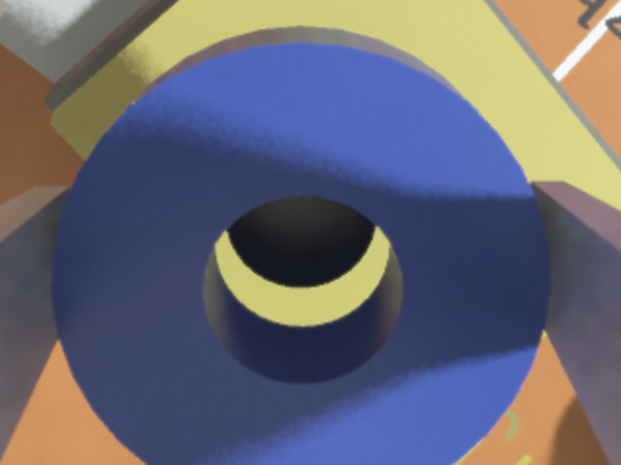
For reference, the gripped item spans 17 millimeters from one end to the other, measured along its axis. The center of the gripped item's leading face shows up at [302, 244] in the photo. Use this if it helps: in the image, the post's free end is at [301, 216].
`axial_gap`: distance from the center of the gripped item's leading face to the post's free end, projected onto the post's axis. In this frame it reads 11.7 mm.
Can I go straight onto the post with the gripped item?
Yes. It's lined up and straight, so guide it straight on.
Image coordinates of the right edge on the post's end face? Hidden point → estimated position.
[376, 216]
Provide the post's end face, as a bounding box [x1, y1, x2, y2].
[225, 142, 376, 288]
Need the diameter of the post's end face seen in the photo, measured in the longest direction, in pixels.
152
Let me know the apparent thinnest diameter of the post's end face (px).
145
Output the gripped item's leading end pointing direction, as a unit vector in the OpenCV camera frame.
[-0.04, -0.24, 0.97]
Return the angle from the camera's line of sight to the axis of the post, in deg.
16.1
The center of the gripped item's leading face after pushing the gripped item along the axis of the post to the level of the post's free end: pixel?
[302, 217]
